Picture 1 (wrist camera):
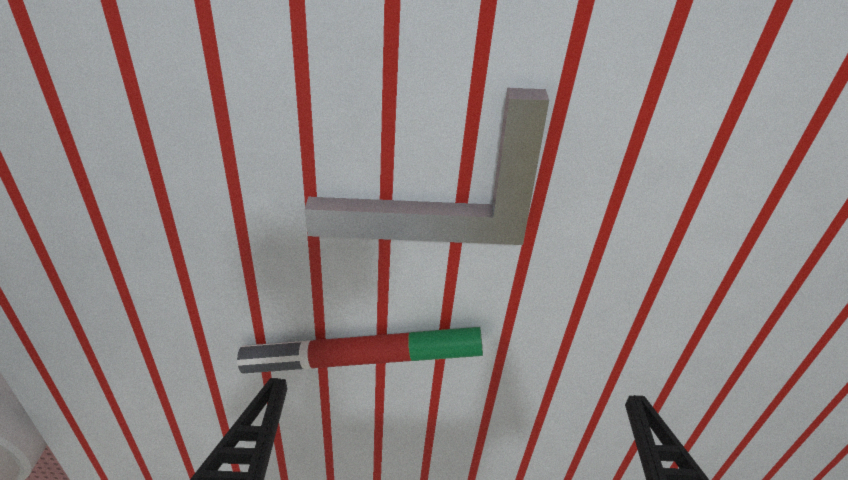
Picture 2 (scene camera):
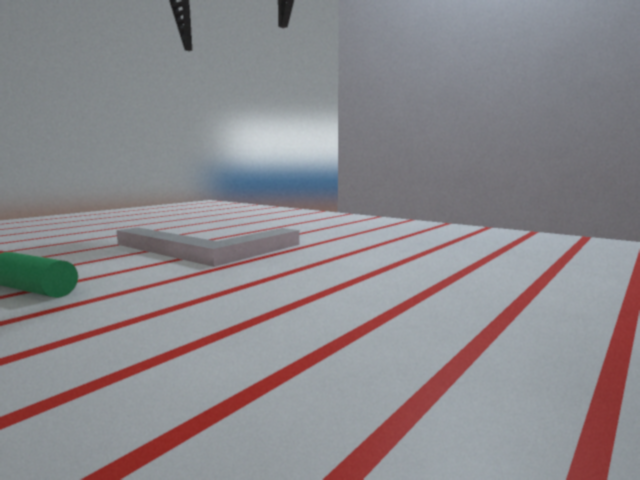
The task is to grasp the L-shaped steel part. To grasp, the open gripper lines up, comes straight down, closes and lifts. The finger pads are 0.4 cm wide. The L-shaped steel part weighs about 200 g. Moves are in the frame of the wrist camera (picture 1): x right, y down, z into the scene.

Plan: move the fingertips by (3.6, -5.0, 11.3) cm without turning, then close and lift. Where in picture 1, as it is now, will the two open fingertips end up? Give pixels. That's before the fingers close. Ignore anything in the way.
(428, 208) and (618, 217)

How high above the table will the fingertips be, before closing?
1.3 cm

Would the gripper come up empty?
Yes.

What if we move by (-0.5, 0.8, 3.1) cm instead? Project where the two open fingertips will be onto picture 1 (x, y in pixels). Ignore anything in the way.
(293, 384) and (572, 397)

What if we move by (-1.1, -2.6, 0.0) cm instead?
(242, 280) and (582, 296)

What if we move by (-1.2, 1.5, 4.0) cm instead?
(279, 399) and (545, 412)

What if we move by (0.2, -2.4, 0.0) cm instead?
(294, 289) and (633, 305)

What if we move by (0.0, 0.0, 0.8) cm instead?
(293, 376) and (616, 391)

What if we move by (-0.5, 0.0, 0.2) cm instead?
(267, 381) and (602, 397)

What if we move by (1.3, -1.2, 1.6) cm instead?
(346, 325) and (650, 340)
